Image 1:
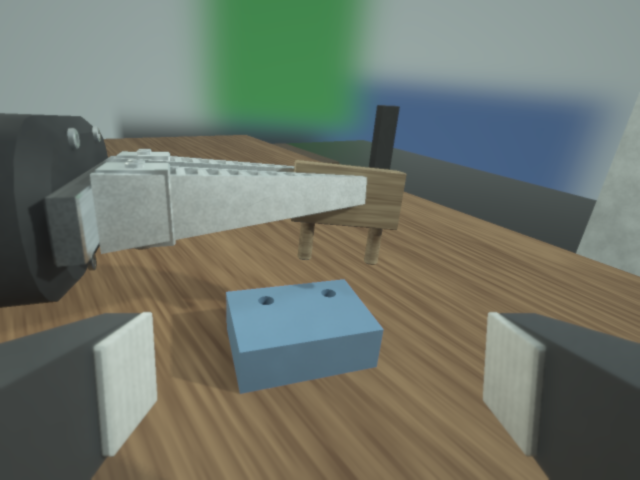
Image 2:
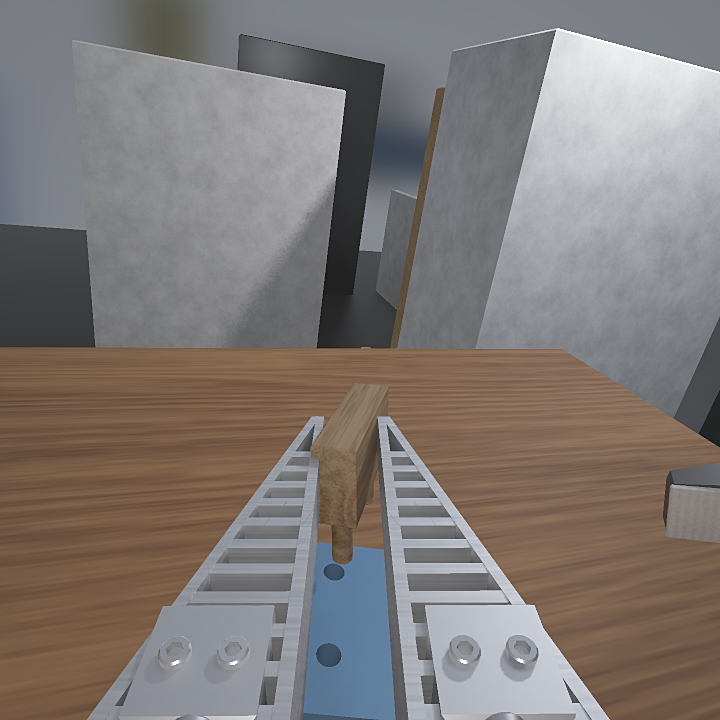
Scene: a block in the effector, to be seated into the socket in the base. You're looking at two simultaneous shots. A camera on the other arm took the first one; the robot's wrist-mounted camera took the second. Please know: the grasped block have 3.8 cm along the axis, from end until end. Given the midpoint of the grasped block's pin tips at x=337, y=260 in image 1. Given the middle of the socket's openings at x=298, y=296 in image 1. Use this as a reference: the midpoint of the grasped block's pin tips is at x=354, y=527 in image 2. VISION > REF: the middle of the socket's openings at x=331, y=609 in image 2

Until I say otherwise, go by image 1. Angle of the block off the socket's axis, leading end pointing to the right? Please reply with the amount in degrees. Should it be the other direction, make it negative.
-1
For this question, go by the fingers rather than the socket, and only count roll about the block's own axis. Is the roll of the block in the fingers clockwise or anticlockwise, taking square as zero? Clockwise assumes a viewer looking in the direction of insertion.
clockwise
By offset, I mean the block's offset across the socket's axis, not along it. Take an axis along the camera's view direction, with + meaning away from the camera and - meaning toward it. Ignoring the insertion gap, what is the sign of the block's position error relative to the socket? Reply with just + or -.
+
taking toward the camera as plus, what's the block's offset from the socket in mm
-1.6 mm
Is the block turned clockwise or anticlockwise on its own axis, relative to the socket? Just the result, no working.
clockwise
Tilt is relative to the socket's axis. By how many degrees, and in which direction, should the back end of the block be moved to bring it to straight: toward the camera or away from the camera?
9°, toward the camera
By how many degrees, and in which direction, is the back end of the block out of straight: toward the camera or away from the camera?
9°, away from the camera
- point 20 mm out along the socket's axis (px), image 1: x=301, y=253
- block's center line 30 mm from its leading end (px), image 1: x=347, y=186
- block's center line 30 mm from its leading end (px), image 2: x=354, y=436
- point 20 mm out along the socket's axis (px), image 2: x=340, y=556
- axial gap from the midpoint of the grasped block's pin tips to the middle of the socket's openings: 17.6 mm
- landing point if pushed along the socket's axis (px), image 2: x=347, y=571
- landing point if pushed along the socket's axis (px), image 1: x=333, y=297
